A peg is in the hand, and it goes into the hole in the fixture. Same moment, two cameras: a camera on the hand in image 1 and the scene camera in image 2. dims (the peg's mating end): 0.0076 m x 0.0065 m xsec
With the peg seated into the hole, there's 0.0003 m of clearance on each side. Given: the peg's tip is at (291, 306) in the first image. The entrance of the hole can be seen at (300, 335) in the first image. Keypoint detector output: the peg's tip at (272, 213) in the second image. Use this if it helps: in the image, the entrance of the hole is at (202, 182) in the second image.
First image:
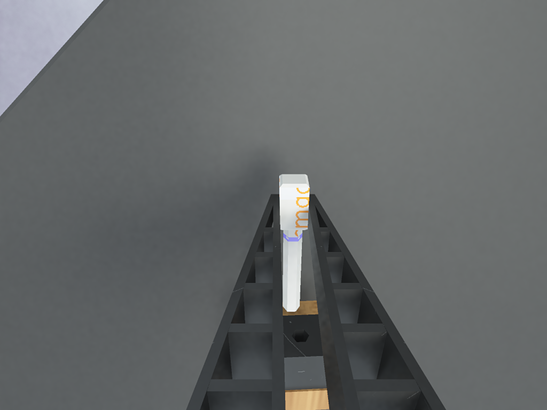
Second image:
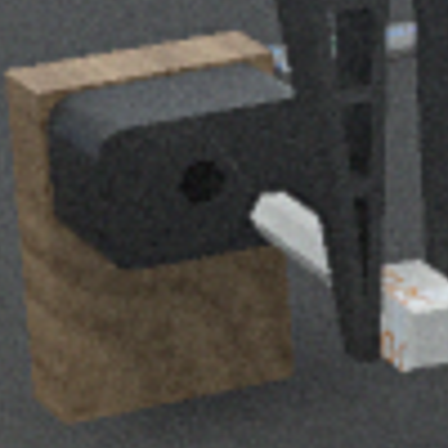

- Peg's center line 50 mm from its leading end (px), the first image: (293, 209)
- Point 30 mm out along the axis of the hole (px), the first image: (302, 288)
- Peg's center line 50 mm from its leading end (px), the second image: (403, 309)
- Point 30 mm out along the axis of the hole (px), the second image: (273, 231)
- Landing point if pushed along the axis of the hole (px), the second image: (229, 184)
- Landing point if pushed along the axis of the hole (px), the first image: (290, 334)
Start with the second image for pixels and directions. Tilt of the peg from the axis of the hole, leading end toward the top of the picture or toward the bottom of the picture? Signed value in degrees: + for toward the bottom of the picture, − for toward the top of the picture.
-1.6
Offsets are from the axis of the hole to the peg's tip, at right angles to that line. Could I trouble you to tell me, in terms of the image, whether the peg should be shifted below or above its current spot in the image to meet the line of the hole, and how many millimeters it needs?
Above, 1 mm
